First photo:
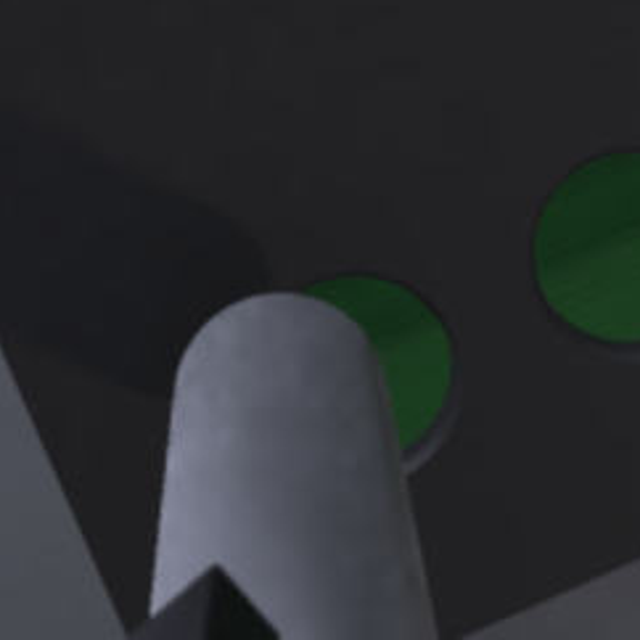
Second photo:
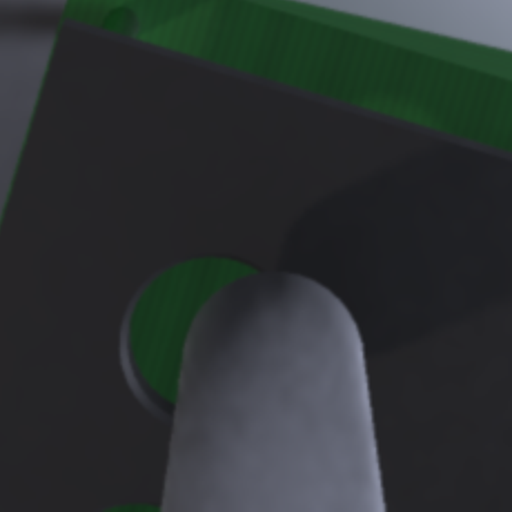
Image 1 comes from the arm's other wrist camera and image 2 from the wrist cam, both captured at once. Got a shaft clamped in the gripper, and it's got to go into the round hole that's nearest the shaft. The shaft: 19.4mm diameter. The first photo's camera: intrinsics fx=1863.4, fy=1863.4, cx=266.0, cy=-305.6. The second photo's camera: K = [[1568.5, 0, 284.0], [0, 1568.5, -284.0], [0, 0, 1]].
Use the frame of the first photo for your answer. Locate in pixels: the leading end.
(281, 400)
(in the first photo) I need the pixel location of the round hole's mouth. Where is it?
(355, 379)
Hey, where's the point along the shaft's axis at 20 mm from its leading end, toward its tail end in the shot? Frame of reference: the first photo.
(285, 494)
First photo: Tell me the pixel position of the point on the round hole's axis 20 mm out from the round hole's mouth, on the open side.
(367, 463)
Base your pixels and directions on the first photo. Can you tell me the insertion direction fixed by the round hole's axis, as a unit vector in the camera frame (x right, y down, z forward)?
[-0.01, 0.00, 1.00]
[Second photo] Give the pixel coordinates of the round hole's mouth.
(211, 344)
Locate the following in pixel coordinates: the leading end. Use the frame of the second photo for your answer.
(273, 361)
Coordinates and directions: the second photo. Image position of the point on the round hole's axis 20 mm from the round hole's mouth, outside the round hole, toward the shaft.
(203, 422)
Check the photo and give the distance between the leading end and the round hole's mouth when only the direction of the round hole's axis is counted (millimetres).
14
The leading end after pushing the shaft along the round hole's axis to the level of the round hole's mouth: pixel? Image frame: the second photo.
(273, 313)
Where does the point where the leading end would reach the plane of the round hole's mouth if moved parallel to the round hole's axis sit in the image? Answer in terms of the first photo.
(279, 347)
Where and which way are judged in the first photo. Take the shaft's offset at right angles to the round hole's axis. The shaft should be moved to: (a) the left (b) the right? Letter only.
b
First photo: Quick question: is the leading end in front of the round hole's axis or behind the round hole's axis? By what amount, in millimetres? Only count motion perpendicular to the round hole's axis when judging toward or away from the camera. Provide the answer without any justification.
4 mm in front
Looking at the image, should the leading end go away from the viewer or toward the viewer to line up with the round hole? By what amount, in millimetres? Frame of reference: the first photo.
4 mm away
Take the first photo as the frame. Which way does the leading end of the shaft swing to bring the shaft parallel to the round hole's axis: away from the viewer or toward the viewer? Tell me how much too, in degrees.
0°
